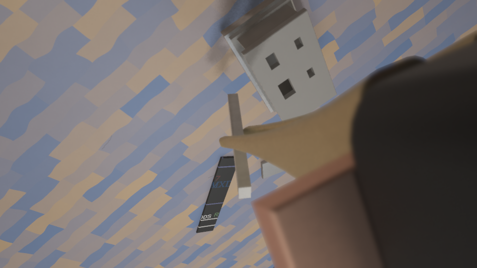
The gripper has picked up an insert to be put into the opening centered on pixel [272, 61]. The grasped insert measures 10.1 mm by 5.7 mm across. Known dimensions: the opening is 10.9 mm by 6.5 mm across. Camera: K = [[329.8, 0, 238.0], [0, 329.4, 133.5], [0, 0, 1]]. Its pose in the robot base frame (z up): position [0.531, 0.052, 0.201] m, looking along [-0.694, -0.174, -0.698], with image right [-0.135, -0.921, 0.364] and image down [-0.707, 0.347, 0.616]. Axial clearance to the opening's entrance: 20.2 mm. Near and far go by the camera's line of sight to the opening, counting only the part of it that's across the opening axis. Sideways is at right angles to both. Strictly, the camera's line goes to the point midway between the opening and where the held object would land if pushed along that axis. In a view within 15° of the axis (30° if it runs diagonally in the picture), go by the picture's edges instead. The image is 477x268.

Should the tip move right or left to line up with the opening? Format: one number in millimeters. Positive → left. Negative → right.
-33

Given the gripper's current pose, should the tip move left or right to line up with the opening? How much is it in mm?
Right, 33 mm

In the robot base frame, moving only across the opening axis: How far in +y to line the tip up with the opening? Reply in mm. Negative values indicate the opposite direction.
-35

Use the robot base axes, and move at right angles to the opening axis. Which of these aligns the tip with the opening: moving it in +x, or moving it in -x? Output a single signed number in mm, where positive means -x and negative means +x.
-2

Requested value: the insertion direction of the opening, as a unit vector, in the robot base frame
[0.00, 0.00, -1.00]

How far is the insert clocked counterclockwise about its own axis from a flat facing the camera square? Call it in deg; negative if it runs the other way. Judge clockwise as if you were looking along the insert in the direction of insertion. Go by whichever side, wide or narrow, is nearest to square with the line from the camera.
-4

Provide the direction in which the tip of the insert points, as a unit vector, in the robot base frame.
[0.12, -0.28, -0.95]

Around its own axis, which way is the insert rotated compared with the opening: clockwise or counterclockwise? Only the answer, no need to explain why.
Clockwise

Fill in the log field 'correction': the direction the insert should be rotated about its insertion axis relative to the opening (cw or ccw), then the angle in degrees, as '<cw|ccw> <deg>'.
ccw 25

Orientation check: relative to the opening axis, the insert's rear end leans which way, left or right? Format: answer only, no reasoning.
Left

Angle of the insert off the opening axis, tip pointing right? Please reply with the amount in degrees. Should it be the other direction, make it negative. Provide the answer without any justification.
18

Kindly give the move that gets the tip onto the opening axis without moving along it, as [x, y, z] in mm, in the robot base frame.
[2.1, -35.2, 0.0]

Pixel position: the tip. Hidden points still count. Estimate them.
(232, 100)

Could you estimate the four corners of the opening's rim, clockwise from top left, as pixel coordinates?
(265, 58), (273, 52), (280, 64), (271, 70)

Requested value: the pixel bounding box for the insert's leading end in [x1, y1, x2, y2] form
[227, 93, 237, 106]

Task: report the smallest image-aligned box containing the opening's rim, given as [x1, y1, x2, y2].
[265, 52, 280, 70]

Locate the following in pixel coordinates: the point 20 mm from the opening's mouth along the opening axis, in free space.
(287, 77)

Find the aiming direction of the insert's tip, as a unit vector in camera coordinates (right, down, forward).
[-0.10, -0.77, 0.63]

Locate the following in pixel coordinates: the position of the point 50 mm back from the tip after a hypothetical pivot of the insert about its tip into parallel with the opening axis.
(270, 158)

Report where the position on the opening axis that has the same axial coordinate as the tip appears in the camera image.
(287, 77)

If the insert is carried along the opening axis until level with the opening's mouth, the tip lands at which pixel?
(221, 82)

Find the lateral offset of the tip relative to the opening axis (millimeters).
35 mm
